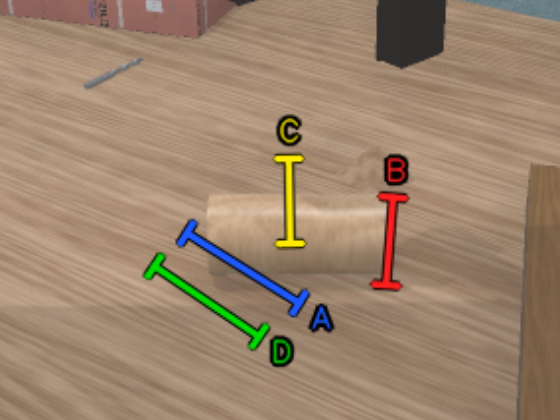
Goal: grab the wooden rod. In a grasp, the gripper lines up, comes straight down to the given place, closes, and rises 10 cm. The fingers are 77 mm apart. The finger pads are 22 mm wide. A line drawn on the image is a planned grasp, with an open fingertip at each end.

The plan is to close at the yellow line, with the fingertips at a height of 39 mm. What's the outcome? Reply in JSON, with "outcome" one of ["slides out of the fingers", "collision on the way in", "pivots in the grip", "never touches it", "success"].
{"outcome": "never touches it"}
